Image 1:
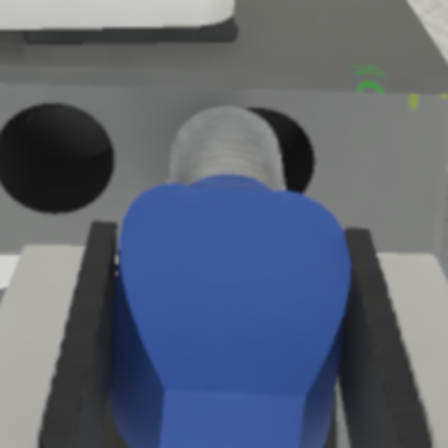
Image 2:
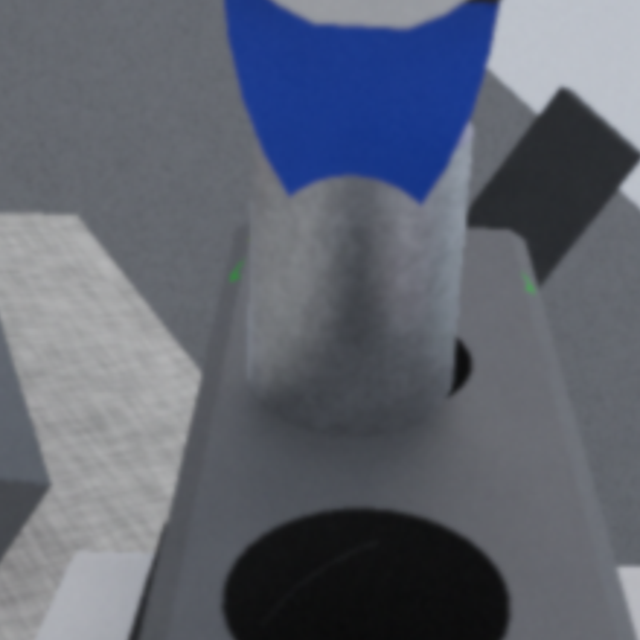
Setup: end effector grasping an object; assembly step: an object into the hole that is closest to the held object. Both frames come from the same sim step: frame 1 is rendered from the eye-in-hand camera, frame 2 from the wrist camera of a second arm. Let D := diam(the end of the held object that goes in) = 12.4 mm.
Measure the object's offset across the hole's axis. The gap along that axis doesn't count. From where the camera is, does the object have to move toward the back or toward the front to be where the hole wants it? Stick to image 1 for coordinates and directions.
back
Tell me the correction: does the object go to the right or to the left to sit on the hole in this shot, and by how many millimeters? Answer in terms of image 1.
To the right, 3.4 millimeters
